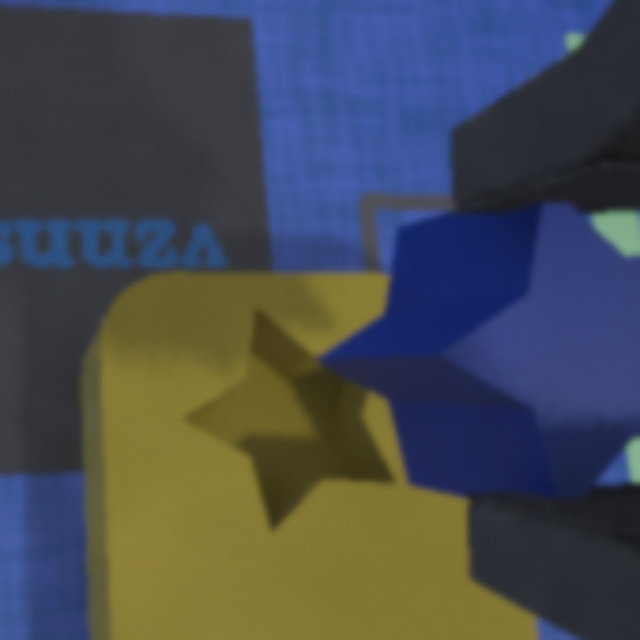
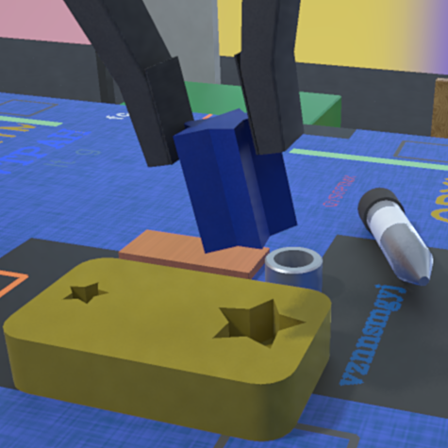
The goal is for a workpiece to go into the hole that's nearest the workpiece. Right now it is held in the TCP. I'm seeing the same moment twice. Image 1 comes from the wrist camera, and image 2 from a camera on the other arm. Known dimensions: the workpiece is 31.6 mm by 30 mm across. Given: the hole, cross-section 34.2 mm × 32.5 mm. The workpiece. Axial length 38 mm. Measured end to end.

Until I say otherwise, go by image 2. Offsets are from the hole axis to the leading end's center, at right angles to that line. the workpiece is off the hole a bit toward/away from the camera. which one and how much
toward, 7.0 mm

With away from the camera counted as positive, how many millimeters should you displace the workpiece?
7.0 mm

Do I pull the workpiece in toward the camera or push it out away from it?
Push it out away from the camera, 7.0 mm.

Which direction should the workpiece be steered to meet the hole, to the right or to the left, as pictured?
It should be steered to the right.

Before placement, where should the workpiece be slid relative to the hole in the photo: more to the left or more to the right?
It should be slid more to the right.

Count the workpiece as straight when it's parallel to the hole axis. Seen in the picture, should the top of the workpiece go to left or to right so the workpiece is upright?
right

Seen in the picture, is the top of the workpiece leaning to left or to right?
left

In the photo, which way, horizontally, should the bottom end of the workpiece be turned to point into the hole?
Left

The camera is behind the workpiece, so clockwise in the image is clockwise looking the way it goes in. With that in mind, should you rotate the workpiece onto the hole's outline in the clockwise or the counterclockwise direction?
Rotate it in the clockwise direction.

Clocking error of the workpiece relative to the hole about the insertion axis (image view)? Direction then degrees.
CCW 2 deg

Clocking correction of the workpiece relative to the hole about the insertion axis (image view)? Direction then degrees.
CW 2 deg

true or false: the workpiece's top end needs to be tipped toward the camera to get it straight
true

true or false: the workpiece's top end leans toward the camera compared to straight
false

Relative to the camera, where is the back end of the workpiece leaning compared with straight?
Away from the camera
